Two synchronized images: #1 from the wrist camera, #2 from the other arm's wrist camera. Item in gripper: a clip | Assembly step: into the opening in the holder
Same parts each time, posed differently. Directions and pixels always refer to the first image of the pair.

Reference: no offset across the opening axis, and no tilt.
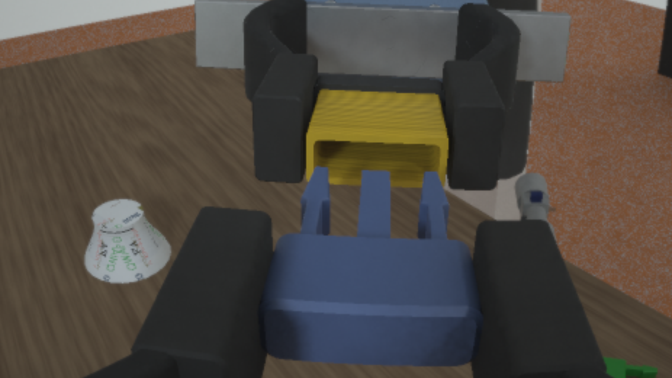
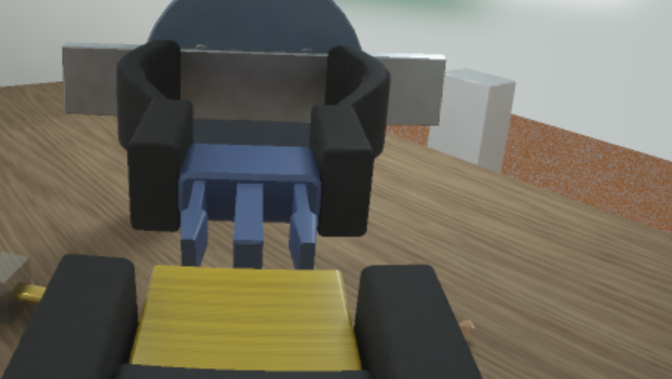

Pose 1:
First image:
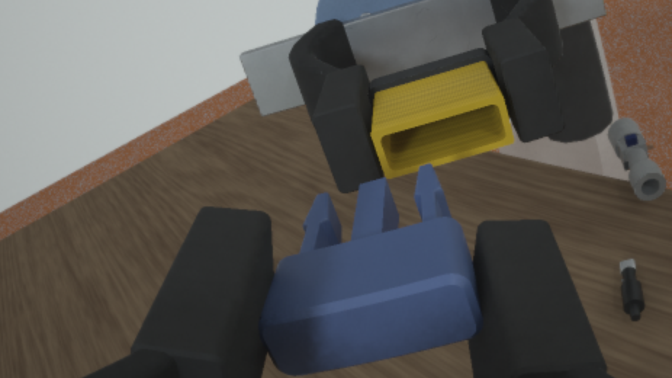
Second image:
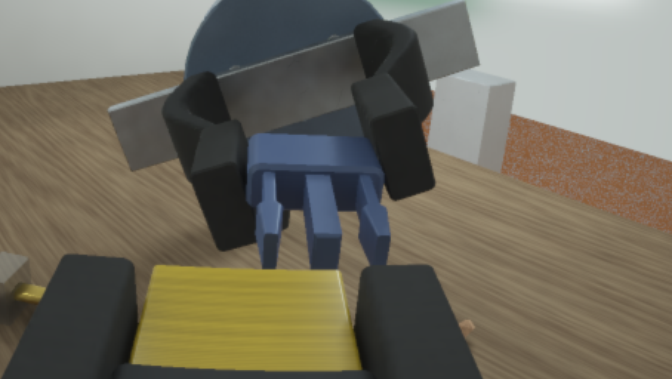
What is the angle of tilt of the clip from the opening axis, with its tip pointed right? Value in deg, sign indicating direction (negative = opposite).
1

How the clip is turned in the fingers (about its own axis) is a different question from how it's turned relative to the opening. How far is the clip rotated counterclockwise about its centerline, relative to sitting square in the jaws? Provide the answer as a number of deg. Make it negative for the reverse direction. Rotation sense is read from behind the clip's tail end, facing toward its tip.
20

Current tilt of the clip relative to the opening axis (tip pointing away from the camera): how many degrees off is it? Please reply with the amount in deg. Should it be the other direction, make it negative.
3

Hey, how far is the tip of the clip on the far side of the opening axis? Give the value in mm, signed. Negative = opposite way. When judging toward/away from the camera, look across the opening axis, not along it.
4.2
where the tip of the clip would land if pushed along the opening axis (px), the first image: [381, 161]

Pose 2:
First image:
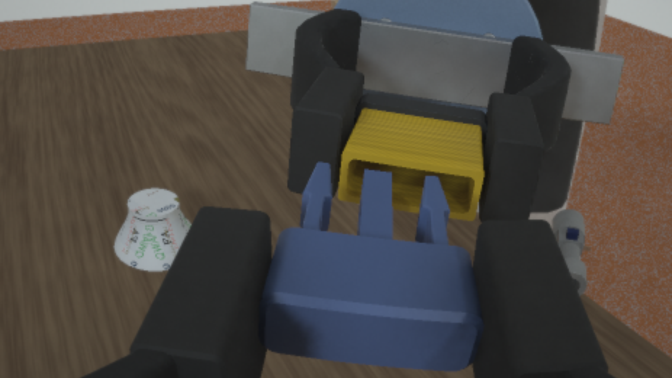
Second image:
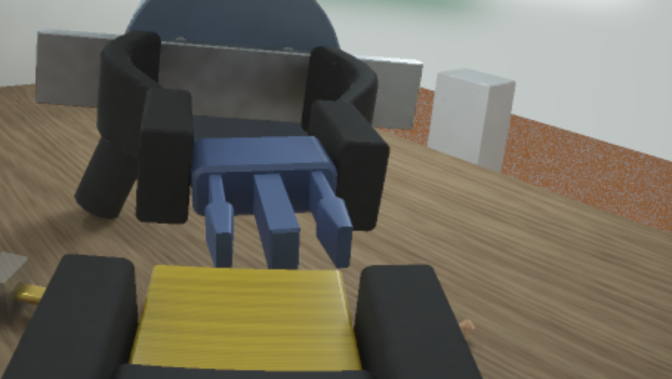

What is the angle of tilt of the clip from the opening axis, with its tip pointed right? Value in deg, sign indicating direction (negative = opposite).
-7

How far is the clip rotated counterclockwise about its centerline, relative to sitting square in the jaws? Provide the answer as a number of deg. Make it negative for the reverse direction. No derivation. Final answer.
-5

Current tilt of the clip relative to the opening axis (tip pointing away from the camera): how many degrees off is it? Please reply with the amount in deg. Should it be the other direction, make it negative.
0

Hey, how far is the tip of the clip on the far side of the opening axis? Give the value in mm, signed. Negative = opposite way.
-2.9
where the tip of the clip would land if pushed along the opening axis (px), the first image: [381, 167]
